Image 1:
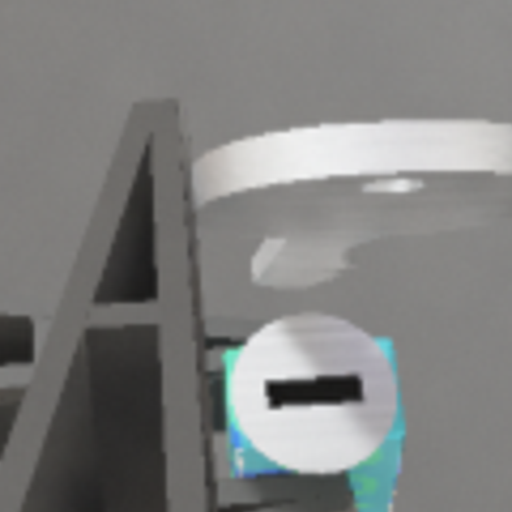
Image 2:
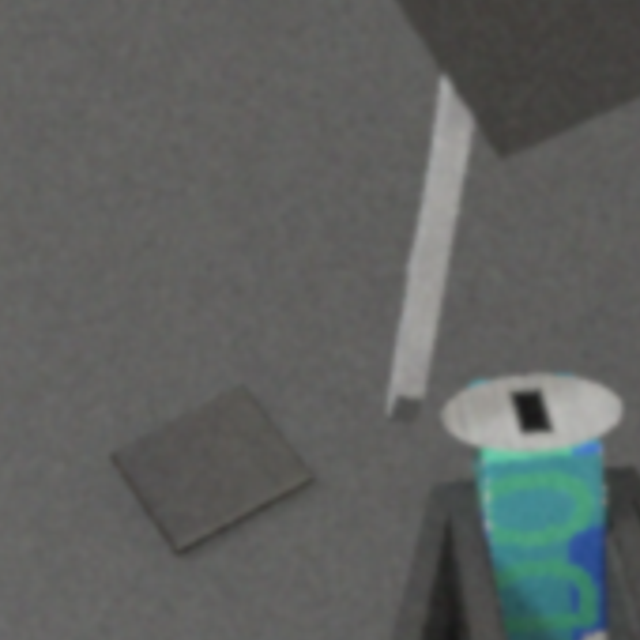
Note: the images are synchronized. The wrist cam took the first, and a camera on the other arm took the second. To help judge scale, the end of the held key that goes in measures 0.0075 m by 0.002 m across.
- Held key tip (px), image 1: (292, 275)
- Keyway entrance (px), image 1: (313, 391)
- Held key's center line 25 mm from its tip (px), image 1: (337, 223)
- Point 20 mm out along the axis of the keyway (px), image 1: (320, 299)
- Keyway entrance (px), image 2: (531, 411)
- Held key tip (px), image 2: (400, 417)
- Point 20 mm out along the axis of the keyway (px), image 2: (517, 159)
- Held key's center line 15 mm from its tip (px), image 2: (434, 227)
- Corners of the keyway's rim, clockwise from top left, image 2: (508, 392), (540, 388), (555, 432), (521, 435)
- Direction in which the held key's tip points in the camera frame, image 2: [-0.13, 0.94, 0.32]
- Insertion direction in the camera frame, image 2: [0.12, 0.91, 0.39]
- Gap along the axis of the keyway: 1 mm
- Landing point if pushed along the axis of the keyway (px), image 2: (401, 427)
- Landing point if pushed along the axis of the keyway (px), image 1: (292, 279)
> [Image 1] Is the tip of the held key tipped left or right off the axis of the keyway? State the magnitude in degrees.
7° left
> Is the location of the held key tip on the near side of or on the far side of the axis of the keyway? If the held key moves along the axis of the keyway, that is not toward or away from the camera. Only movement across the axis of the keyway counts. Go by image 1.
Far side
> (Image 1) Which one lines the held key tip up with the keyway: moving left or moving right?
Right
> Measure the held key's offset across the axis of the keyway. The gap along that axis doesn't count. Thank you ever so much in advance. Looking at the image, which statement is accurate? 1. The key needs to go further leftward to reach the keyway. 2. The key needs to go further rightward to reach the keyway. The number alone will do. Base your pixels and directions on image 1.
2
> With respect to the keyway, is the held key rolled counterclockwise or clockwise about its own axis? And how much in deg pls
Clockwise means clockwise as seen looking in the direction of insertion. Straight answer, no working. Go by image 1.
1° clockwise
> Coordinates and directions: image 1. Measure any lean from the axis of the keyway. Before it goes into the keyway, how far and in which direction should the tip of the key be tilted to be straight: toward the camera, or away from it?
13° toward the camera
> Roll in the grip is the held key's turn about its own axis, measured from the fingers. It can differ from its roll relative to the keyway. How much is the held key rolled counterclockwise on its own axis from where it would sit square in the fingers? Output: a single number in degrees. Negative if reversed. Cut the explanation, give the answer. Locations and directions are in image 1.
-1
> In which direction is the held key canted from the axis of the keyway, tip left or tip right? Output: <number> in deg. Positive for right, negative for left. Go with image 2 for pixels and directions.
-14
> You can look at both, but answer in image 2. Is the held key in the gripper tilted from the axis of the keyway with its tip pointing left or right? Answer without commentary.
Left
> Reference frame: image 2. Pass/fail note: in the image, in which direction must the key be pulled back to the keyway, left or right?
Right
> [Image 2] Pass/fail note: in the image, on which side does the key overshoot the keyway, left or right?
Left
